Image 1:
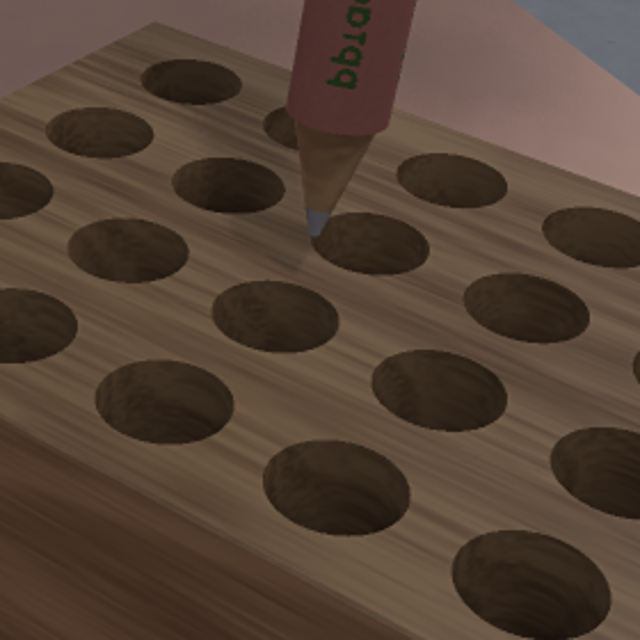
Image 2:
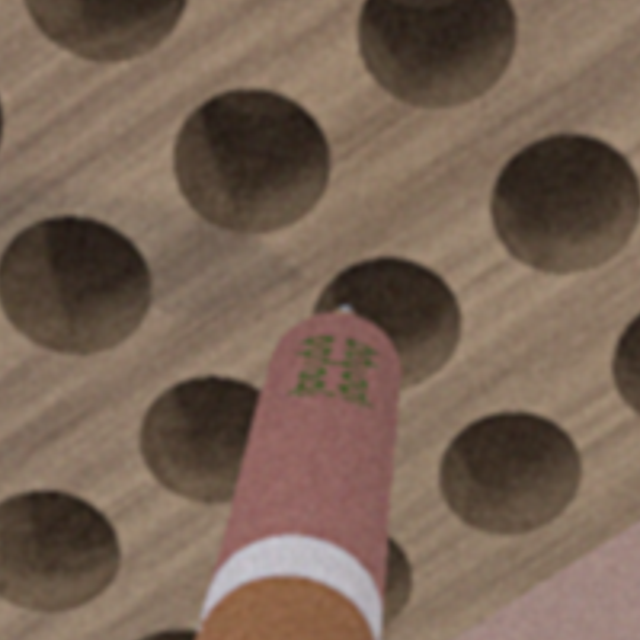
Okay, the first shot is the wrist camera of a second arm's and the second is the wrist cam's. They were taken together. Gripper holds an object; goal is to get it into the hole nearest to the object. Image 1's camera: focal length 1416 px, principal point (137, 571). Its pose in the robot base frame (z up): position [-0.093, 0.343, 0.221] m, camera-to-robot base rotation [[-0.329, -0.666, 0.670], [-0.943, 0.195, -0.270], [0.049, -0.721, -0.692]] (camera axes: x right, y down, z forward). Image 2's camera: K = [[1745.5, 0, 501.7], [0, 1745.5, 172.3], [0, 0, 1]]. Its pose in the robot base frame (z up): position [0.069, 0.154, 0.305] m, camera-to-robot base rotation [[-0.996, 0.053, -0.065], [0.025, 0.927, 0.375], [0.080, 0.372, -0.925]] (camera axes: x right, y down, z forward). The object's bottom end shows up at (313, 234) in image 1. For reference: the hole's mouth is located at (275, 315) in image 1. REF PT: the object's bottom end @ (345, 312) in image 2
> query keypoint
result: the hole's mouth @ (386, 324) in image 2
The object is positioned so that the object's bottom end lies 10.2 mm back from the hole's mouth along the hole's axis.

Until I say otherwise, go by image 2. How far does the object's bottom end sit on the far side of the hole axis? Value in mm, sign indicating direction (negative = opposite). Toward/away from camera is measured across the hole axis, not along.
-7.0
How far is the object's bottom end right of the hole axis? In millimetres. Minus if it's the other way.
-5.1
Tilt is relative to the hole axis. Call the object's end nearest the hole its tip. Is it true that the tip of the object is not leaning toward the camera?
Yes
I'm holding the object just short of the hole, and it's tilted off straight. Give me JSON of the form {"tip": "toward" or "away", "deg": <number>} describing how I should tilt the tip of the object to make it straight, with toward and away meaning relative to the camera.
{"tip": "toward", "deg": 4}
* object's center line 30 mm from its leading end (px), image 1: (353, 33)
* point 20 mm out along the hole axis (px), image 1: (291, 196)
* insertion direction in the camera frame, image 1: [-0.05, 0.72, 0.69]
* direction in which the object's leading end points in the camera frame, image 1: [-0.10, 0.77, 0.63]
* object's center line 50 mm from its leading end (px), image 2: (311, 509)
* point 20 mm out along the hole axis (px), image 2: (390, 400)
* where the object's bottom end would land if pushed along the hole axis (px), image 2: (345, 277)
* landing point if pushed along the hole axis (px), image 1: (304, 291)
